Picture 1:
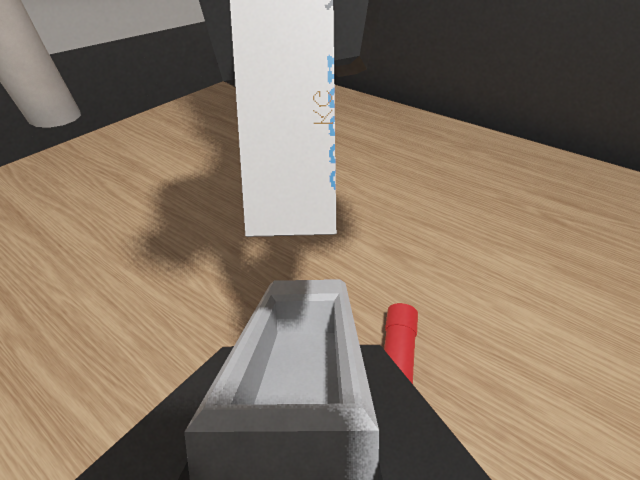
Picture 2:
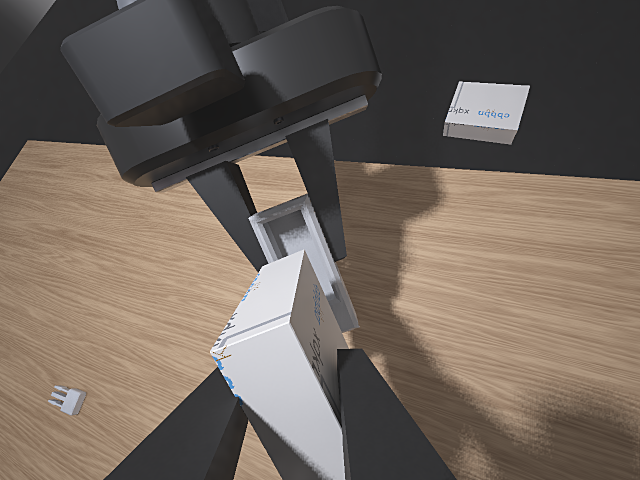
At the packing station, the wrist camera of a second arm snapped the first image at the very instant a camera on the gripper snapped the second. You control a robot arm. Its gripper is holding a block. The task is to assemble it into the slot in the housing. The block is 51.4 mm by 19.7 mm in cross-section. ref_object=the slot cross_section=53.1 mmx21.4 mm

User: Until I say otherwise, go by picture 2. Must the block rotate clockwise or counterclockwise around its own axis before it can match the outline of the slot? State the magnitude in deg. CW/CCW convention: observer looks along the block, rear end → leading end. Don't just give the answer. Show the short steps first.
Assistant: Across its leading end, its midline runs from (287, 316) to (327, 300)
Matched to the slot, that would run from (286, 315) to (327, 301)
So it's rolled about 2° counterclockwise
So: clockwise, 2°

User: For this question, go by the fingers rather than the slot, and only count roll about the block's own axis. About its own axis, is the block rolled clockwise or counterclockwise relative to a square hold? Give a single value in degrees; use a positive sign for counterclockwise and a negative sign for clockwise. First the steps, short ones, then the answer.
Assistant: Across its leading end, its midline runs from (287, 316) to (327, 300)
Square in the fingers, that would run from (285, 308) to (329, 308)
So it's rolled about 22° counterclockwise
So: 22

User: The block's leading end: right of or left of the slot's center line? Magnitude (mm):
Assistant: right, 6.7 mm

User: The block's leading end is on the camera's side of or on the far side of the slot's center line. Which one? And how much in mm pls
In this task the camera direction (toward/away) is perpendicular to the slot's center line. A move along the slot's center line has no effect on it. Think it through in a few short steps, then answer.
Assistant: Picture 2: leading end at (307, 308), slot at (300, 263)
Picture 1: leading end at (298, 223), slot at (298, 329)
Let g be the gap along the axis, d the offset away from picture 2's camera, and s the offset to the right in picture 2
s ≈ 6.7 mm
In picture 2 it looks 18.9 mm out along the axis: 0.31 g + 0.95 d - 0.07 s = 18.9
In picture 1 it looks 31.1 mm out along the axis: 0.89 g + 0.36 d + 0.26 s = 31.1
Solving: g = 28.5 mm, d = 11.1 mm
So: far side, 11.1 mm
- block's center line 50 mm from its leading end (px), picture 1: (291, 42)
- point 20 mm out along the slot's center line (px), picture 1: (295, 259)
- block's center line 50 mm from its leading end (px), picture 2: (299, 389)
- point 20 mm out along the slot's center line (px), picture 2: (297, 276)
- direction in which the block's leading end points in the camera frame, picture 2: [0.00, -0.23, 0.97]
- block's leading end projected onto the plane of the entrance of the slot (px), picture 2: (309, 284)
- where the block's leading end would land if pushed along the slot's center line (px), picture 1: (301, 310)

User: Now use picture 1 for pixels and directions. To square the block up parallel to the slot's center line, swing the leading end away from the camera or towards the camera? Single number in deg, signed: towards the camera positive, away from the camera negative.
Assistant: 0
